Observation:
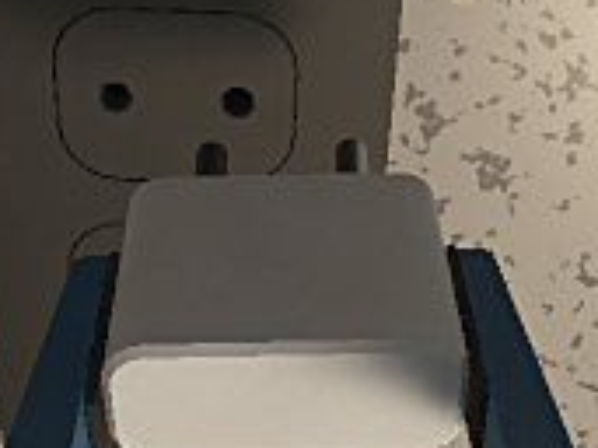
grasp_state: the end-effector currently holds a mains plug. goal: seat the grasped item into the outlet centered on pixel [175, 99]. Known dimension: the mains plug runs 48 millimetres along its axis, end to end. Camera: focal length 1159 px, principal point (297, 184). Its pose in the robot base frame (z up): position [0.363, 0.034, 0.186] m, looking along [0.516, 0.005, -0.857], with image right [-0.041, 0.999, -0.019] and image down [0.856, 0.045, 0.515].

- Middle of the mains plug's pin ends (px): (281, 151)
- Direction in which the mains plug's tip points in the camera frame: [-0.02, -0.57, 0.82]
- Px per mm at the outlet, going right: 6.5
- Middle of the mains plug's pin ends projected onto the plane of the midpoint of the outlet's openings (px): (285, 83)
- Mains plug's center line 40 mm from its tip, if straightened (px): (269, 333)
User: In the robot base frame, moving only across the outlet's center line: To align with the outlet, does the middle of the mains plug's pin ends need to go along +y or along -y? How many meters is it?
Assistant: -y, 0.017 m
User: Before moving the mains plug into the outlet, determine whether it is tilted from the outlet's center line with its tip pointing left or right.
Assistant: Left
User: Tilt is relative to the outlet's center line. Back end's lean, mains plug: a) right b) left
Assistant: a
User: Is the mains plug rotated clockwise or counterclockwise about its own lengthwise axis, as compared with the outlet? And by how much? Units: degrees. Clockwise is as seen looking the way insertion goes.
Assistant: Counterclockwise, 3°
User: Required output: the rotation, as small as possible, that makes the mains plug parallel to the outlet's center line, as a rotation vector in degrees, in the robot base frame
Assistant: [3, -4, 0]
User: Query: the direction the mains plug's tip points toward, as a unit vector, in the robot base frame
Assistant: [-0.06, -0.04, -1.00]
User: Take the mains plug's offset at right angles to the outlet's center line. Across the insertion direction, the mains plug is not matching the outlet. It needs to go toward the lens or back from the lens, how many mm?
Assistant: Back from the lens, 6 mm.
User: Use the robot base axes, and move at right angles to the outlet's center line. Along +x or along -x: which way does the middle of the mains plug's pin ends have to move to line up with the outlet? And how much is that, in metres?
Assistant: +x, 0.004 m
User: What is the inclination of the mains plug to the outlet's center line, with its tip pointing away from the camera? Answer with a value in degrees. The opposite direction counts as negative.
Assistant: -3
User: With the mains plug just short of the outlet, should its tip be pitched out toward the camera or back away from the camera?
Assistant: Back away from the camera
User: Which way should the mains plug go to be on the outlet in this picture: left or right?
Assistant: left
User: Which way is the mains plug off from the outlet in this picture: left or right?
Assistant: right
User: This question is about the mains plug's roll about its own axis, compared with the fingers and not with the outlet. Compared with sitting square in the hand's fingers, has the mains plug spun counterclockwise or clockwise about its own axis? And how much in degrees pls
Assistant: 0°
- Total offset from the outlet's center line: 0.017 m
